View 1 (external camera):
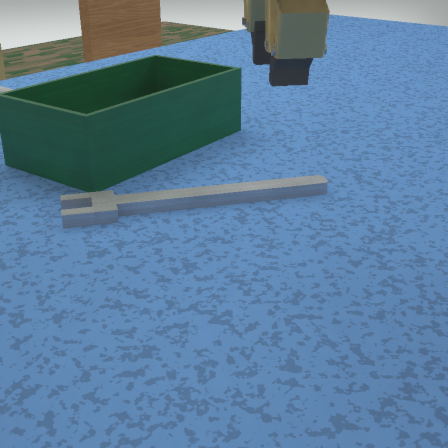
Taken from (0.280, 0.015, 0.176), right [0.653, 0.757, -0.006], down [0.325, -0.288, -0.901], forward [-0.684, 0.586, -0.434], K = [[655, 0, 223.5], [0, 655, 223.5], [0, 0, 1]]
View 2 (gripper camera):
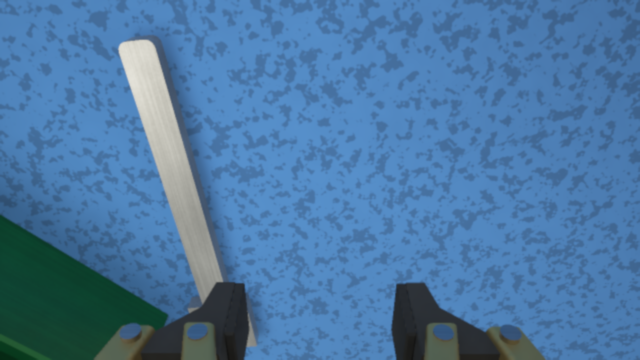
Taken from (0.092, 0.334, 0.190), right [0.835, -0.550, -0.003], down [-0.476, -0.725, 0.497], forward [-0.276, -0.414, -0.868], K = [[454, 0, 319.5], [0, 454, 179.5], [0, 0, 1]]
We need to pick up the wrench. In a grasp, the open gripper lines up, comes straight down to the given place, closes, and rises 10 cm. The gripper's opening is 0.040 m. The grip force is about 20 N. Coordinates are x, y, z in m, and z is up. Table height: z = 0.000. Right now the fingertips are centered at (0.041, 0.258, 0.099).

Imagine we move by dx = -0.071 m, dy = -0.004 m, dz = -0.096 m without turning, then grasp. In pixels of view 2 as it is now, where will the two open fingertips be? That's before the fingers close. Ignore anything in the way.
(168, 227) and (247, 227)

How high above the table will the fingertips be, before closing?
0.003 m

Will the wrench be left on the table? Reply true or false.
false

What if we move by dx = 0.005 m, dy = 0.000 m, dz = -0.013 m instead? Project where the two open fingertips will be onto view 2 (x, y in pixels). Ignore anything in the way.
(265, 266) and (400, 267)

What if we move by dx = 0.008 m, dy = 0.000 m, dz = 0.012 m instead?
(265, 328) and (427, 329)

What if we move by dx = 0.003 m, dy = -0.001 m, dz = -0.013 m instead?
(265, 272) and (398, 272)

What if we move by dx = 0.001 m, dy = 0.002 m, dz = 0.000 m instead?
(246, 301) and (393, 302)

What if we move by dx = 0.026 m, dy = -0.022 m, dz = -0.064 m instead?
(354, 196) and (454, 196)
